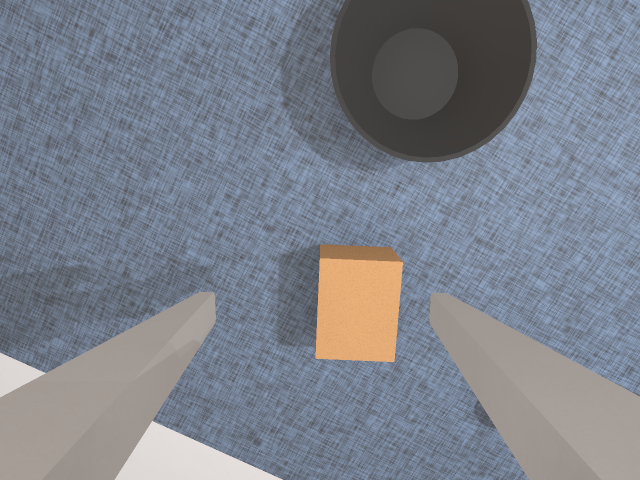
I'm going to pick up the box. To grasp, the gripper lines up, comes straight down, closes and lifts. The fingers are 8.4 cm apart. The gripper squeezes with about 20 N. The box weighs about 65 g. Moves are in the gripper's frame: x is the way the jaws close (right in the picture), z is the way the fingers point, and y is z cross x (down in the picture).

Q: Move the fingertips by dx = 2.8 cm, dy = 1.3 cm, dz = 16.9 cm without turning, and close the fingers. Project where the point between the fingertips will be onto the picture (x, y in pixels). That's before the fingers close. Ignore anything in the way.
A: (356, 247)

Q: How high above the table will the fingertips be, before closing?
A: 1.9 cm

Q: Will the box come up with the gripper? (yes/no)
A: yes
